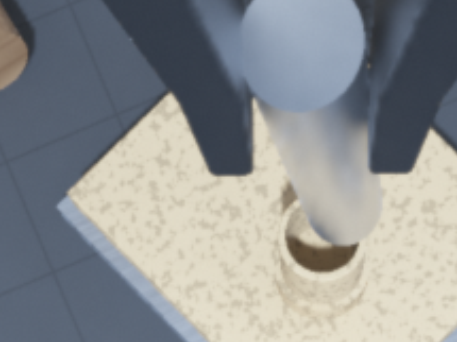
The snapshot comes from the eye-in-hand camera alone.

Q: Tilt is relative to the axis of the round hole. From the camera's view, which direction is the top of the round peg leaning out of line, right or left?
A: Left
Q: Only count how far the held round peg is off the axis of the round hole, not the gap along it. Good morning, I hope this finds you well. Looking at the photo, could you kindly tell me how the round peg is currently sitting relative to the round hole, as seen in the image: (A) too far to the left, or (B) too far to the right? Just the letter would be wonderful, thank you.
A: B
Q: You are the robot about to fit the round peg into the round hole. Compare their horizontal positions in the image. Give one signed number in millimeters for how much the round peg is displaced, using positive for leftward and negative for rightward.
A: -5.2 mm
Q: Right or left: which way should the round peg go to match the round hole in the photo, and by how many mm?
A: Left, 5.2 mm
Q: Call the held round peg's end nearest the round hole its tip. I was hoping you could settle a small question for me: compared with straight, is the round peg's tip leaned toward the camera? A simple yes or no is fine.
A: No
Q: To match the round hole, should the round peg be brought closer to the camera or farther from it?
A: Closer
